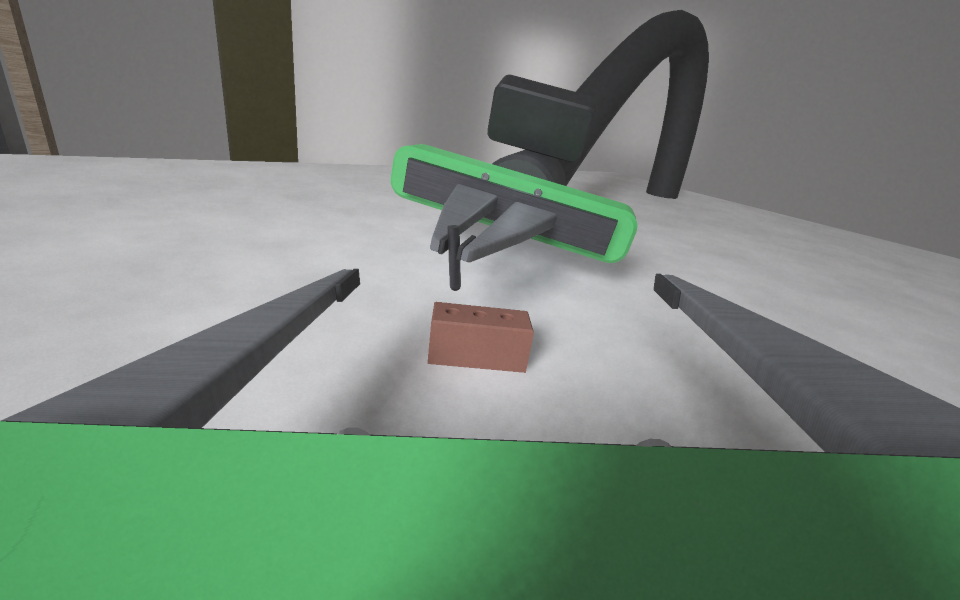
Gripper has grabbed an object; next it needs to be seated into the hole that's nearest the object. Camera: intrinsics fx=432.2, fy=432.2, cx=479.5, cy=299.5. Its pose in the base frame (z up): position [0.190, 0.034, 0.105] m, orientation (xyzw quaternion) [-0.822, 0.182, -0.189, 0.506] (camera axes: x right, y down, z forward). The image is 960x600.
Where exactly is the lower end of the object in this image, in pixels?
[455, 290]

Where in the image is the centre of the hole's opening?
[452, 311]

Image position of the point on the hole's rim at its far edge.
[452, 308]

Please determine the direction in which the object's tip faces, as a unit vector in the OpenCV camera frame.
[0.01, 0.92, 0.40]

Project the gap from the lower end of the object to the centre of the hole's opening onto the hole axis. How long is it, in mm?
9.4 mm

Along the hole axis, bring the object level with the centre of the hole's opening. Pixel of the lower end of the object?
[453, 310]

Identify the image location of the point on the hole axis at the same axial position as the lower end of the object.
[454, 291]

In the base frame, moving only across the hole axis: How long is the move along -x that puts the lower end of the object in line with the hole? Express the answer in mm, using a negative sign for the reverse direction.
0.8

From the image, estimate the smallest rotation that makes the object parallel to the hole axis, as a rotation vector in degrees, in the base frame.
[5, 6, 0]

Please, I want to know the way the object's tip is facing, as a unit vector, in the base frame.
[0.10, -0.09, -0.99]

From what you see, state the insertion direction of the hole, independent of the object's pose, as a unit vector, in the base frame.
[0.00, 0.00, -1.00]

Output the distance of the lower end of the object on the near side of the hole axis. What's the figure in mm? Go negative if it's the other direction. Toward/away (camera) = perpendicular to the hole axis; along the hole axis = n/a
-1.1

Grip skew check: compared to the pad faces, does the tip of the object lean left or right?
Right
